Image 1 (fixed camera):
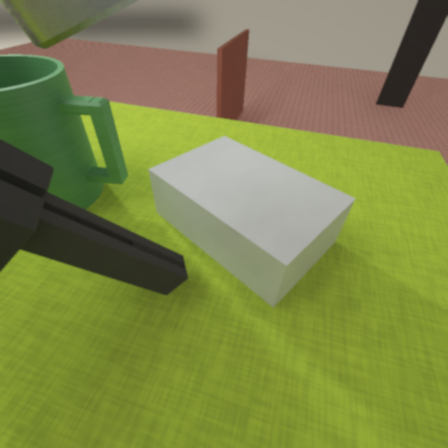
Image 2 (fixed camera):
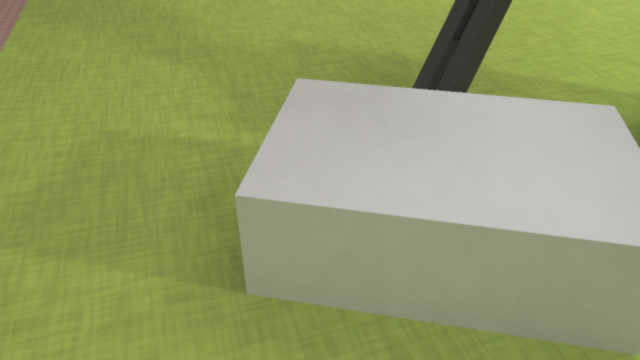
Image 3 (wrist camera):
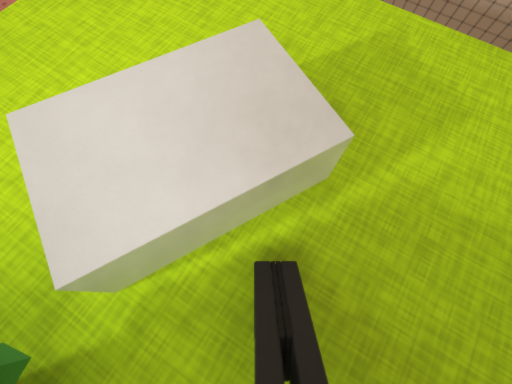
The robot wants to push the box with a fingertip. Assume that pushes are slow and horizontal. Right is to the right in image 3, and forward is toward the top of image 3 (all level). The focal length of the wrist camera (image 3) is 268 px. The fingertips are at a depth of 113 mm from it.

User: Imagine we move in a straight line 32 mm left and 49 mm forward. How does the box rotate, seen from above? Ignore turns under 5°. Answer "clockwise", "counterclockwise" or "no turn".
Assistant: no turn

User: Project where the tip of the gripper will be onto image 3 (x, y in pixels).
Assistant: (205, 174)

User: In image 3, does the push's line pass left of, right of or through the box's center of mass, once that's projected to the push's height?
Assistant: Through it

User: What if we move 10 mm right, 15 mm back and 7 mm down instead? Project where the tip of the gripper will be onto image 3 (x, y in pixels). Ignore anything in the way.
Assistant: (298, 317)

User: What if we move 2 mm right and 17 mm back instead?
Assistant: (281, 324)
